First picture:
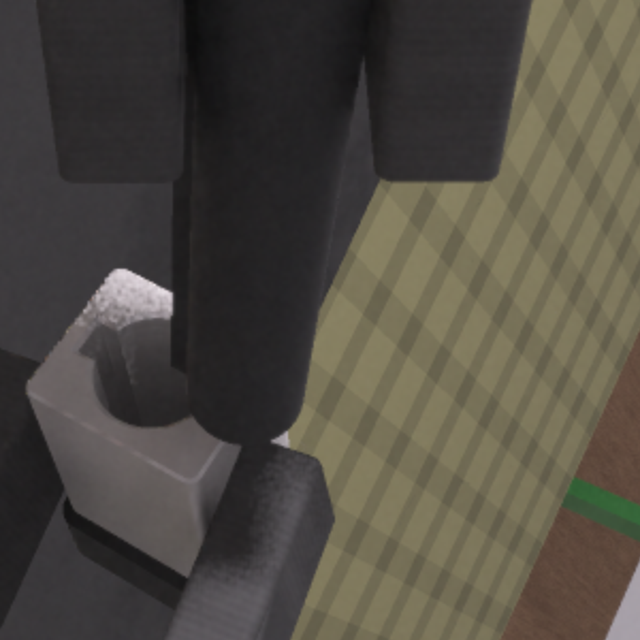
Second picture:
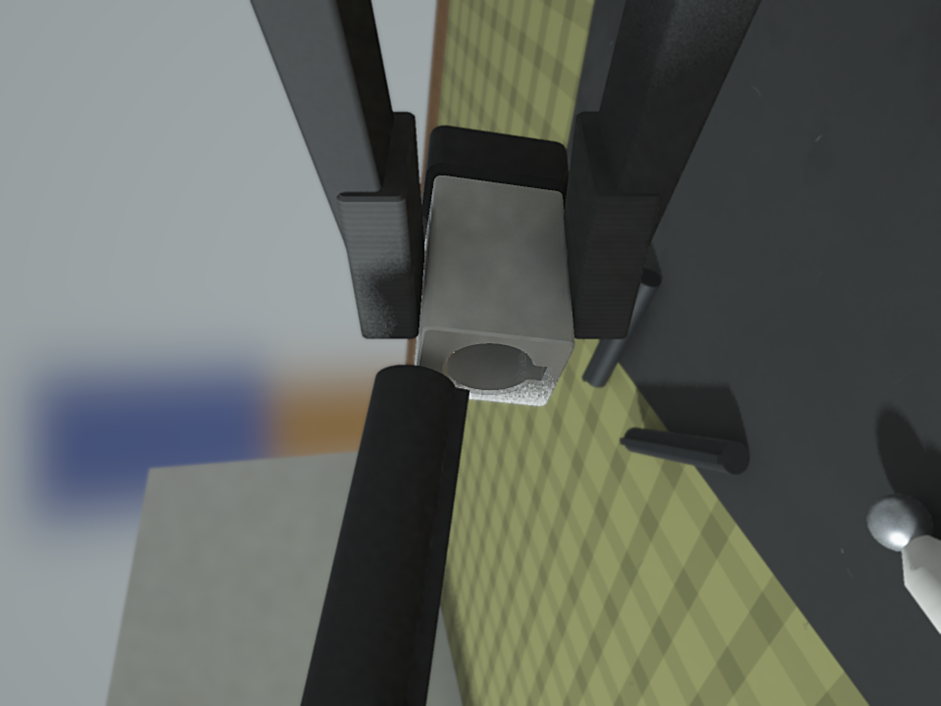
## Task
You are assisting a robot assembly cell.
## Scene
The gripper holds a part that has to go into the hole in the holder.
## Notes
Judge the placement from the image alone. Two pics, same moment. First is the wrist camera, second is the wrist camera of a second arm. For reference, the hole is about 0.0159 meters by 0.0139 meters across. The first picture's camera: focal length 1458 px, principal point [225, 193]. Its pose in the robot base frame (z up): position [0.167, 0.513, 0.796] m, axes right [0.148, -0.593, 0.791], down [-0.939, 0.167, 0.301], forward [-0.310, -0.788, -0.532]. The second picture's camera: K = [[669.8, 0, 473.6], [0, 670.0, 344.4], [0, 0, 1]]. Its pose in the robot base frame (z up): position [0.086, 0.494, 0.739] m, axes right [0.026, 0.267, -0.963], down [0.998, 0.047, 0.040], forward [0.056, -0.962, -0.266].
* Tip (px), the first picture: [245, 391]
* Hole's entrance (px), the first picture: [153, 369]
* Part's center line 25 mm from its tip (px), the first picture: [257, 267]
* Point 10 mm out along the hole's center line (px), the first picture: [142, 324]
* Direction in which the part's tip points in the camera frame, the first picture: [-0.04, 0.58, 0.82]
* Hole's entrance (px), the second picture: [489, 370]
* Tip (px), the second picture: [415, 385]
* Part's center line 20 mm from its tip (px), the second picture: [391, 510]
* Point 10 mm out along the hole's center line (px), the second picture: [489, 426]
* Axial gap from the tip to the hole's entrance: 3 mm
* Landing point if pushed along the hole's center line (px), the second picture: [416, 368]
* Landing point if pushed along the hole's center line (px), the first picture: [246, 405]

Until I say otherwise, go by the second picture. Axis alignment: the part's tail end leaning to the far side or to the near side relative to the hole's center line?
Far side
